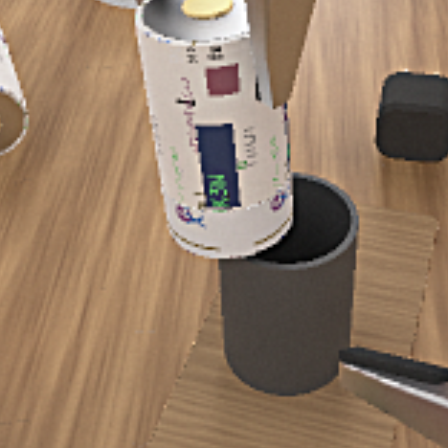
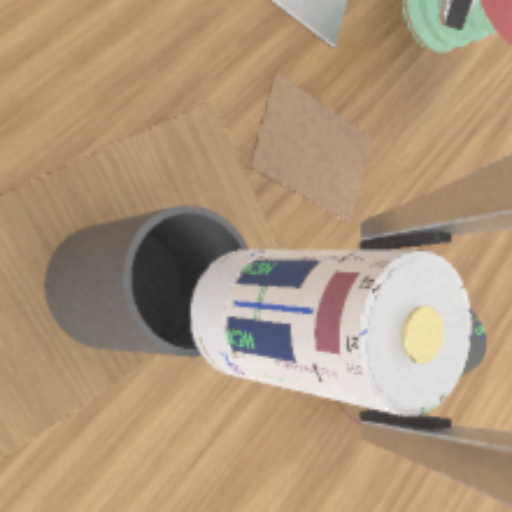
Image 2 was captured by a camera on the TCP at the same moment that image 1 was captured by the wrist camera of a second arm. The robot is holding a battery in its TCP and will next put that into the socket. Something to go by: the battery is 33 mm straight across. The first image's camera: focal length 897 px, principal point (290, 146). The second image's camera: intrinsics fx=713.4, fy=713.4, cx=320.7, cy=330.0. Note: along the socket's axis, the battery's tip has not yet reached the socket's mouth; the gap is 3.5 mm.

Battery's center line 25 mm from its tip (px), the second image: (305, 320)
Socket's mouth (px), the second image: (194, 281)
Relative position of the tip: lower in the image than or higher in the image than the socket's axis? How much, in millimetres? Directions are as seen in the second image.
8.6 mm lower
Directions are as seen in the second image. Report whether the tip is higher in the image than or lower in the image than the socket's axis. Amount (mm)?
8.6 mm lower
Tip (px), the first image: (230, 216)
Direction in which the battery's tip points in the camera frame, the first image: [0.04, 0.81, 0.58]
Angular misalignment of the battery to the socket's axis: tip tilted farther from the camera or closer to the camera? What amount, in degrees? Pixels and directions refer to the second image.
0 degrees
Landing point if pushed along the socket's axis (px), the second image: (237, 313)
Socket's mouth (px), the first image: (287, 217)
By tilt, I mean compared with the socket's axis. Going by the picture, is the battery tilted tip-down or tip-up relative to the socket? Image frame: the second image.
tip-up
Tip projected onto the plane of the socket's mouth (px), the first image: (231, 226)
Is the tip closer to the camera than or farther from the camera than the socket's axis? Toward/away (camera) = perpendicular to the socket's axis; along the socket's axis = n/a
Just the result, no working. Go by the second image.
Farther
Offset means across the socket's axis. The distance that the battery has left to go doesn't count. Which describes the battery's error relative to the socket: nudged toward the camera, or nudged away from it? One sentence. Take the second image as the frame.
It's nudged away from the camera.
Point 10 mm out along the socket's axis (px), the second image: (215, 279)
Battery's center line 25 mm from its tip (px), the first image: (222, 139)
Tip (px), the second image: (244, 313)
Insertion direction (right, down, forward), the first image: [-0.01, 0.78, 0.62]
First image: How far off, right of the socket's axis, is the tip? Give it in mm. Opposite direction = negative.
-15.1
